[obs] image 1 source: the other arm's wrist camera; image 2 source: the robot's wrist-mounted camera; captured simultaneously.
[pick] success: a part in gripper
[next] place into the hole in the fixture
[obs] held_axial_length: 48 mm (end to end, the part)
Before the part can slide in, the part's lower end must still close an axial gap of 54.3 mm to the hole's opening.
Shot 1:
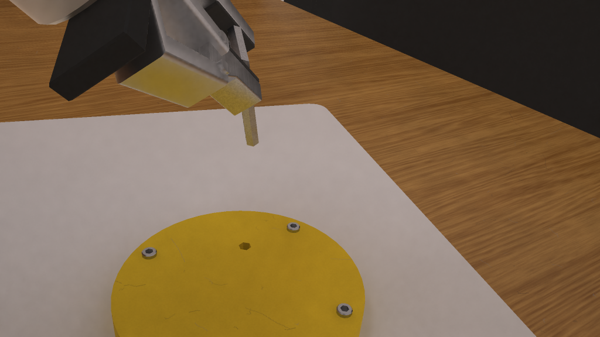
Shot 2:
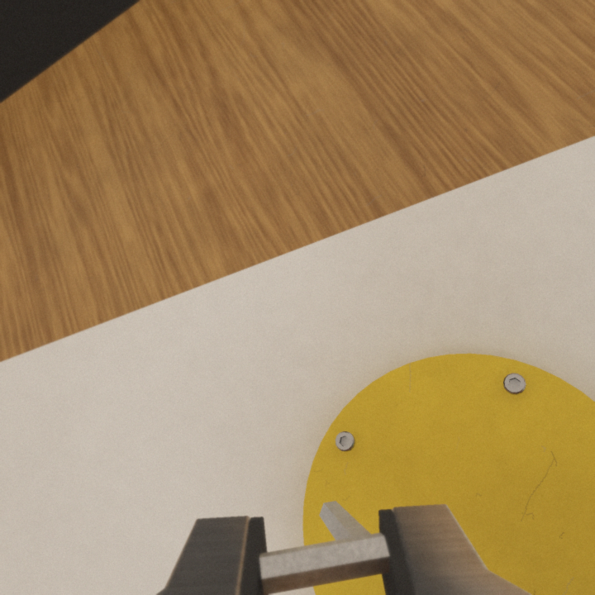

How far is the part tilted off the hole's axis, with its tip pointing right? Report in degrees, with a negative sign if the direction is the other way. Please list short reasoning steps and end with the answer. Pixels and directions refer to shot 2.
Tip at (331, 513)
30 mm back along its center line: (351, 536)
If it were straight, that would be at (283, 514)
The difference has a component of 62.6 px right
At about 5.26 px/mm, that's 62.6 / 5.26 = 11.9 mm
Its tail end leans asin(11.9 / 30) = 23° that way, so its tip points left
So: -23
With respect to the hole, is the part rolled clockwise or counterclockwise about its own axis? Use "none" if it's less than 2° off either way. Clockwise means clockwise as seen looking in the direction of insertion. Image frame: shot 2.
Clockwise
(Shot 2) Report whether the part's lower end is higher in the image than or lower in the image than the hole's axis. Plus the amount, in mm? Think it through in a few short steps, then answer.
Tip at (331, 513), hole at (388, 518)
Gap along the axis ≈ 54.3 mm
Pushed straight in, it lands at (380, 511)
Its miss has a component of 6.8 px up in the image
Scale that way ≈ 3.39 px/mm
Offset = 6.8 / 3.39 = 2.0 mm
So: Higher, 2.0 mm
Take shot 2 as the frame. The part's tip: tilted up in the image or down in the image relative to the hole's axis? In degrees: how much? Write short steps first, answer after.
Tip at (331, 513)
30 mm back along its center line: (351, 536)
If it were straight, that would be at (283, 514)
The difference has a component of 22.3 px down in the image
At about 6.01 px/mm, that's 22.3 / 6.01 = 3.7 mm
Its tail end leans asin(3.7 / 30) = 7° that way, so its tip points up in the image
So: Up, 7°
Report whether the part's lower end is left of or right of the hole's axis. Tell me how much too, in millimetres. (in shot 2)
Left, 2.4 mm
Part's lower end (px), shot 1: (252, 141)
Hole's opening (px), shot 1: (244, 246)
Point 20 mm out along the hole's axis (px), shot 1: (245, 211)
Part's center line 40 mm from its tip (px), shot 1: (242, 71)
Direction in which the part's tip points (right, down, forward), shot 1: [0.01, 0.59, 0.81]
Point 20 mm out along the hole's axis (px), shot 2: (374, 519)
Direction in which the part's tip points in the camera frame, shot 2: [-0.06, 0.25, 0.97]
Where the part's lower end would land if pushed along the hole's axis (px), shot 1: (249, 242)
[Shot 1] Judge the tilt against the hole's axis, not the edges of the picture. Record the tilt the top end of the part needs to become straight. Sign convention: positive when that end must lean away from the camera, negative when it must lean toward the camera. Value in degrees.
24°
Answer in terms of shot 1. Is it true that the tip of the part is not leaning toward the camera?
Yes
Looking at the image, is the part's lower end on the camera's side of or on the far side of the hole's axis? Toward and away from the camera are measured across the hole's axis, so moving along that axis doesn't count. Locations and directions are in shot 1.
Far side
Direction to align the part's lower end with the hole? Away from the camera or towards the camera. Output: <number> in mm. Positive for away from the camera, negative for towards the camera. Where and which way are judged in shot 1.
-2.5
